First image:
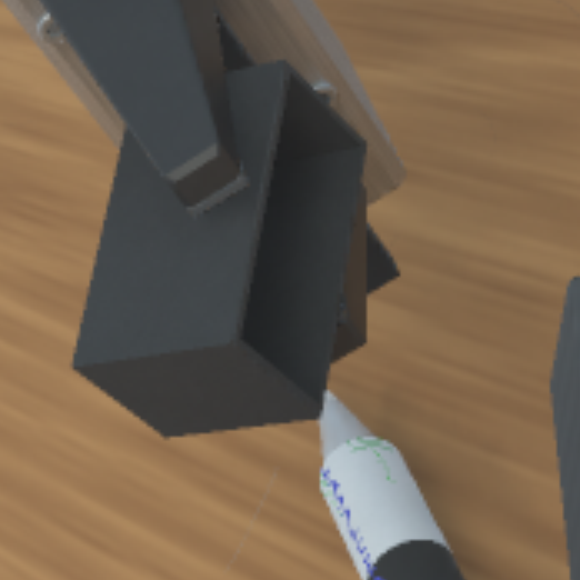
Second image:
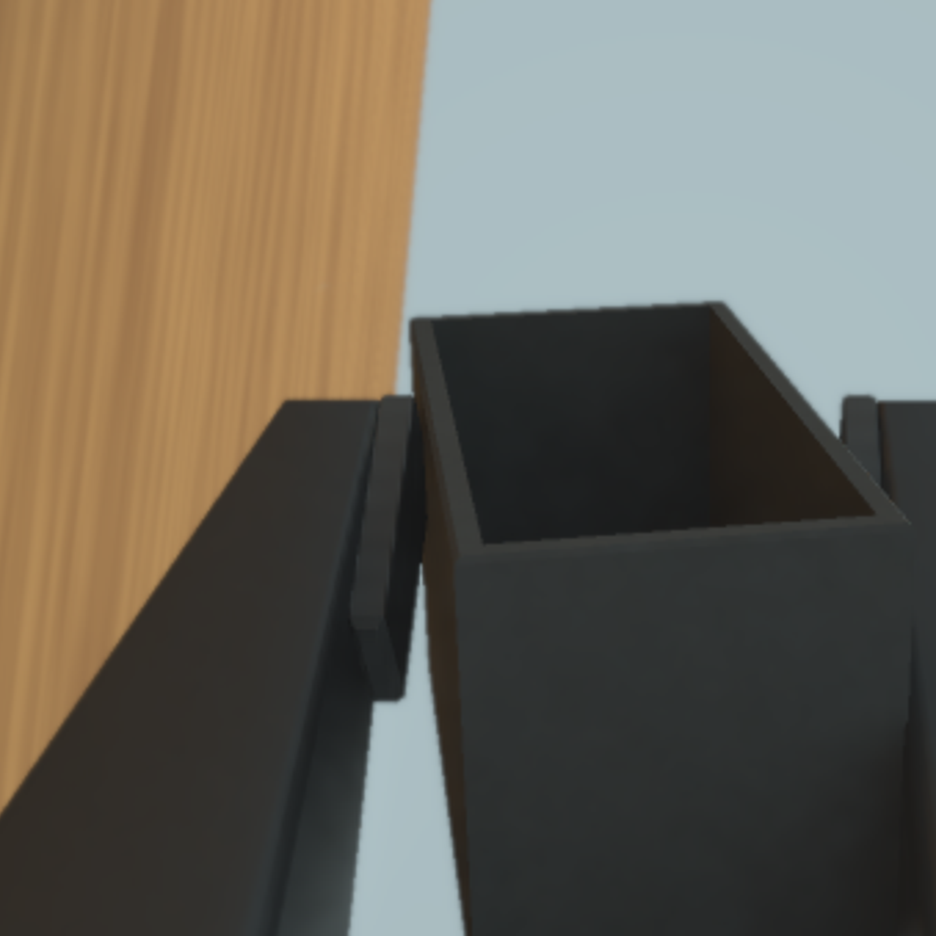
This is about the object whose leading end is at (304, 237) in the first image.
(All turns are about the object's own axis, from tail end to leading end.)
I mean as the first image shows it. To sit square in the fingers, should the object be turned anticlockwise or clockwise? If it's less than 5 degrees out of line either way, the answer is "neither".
Clockwise

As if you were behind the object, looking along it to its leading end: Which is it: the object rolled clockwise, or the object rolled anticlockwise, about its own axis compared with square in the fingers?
Clockwise
